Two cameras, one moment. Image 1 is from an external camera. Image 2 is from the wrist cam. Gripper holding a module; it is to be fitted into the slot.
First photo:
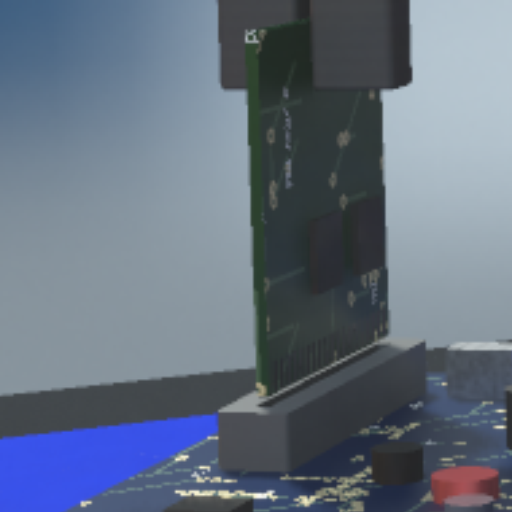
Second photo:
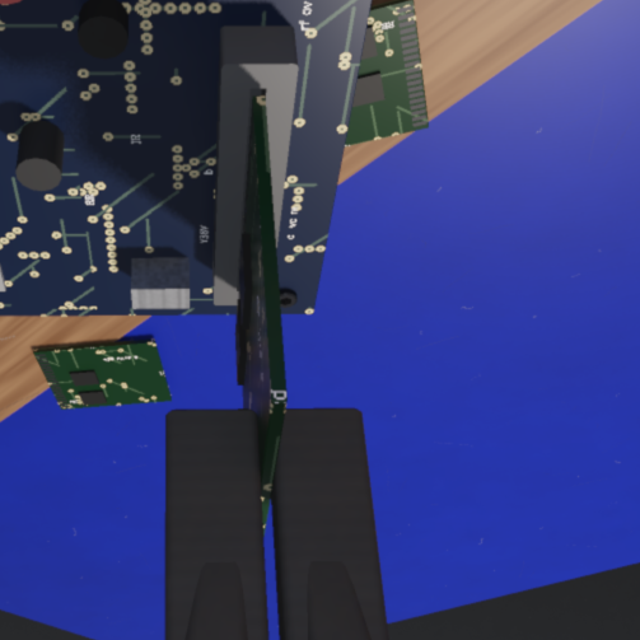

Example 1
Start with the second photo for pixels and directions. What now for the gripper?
It's lined up and straight, so push it straight in.
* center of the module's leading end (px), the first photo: [326, 364]
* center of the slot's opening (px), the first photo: [327, 373]
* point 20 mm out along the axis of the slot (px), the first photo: [321, 215]
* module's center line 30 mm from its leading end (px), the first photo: [318, 128]
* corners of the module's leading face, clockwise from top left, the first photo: [257, 396], [377, 335], [389, 335], [269, 397]
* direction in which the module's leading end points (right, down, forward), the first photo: [0.03, 1.00, 0.03]
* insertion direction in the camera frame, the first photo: [0.03, 1.00, 0.03]
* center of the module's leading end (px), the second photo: [250, 208]
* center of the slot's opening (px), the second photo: [249, 203]
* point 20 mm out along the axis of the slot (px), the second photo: [256, 317]
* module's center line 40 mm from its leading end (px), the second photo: [264, 459]
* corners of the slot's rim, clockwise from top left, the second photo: [250, 88], [266, 88], [249, 291], [236, 291]
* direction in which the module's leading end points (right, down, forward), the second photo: [-0.01, -0.86, 0.51]
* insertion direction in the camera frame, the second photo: [-0.01, -0.86, 0.51]
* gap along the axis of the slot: 1.1 mm
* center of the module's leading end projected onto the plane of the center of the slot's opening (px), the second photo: [249, 202]
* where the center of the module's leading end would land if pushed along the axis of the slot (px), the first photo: [326, 373]
